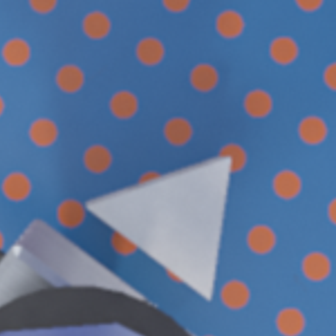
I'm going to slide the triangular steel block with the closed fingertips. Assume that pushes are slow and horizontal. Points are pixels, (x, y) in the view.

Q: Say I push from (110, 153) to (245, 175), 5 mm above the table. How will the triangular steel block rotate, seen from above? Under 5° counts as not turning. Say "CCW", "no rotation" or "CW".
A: CW
